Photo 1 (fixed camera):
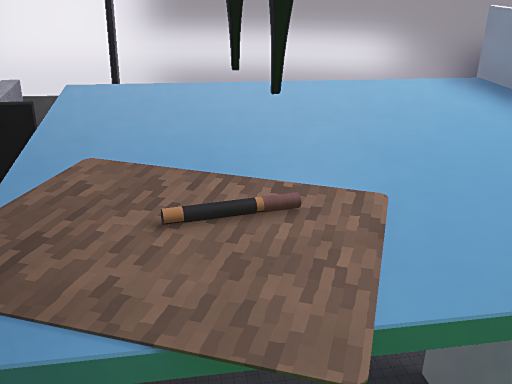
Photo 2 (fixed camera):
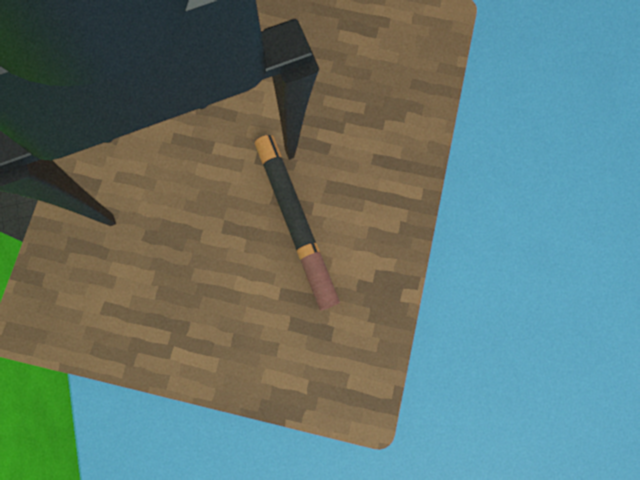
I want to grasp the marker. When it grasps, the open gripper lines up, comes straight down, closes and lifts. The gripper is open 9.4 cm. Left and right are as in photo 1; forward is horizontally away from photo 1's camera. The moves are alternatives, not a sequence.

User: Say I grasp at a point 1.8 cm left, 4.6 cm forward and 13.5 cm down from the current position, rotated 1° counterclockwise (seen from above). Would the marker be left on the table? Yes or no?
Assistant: No

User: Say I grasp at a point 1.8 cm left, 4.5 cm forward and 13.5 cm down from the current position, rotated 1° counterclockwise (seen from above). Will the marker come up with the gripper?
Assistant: Yes

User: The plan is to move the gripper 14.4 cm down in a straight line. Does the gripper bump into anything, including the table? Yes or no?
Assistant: Yes

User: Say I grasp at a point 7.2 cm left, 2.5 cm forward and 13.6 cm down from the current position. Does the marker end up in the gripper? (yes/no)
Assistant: yes

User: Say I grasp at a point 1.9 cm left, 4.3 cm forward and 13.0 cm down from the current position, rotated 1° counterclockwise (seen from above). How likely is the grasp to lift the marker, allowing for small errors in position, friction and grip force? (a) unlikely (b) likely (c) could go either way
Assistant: c

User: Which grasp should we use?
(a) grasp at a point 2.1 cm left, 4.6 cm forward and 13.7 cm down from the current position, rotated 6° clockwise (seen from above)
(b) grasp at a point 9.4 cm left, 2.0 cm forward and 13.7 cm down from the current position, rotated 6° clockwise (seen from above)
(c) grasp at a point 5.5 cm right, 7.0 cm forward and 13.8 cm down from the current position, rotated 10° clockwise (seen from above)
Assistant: (a)

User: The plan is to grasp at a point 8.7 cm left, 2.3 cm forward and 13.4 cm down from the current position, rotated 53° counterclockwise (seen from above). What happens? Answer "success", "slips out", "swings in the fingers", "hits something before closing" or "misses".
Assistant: slips out

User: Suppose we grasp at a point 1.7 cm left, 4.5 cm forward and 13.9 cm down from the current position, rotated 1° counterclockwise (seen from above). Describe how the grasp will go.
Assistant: It's held firmly, and lifts cleanly.

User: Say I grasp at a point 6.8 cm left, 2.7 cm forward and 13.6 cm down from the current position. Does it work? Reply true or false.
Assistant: true

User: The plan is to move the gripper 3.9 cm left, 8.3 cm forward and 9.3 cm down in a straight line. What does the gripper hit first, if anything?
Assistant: Nothing

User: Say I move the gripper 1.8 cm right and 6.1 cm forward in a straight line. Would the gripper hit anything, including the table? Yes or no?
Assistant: No
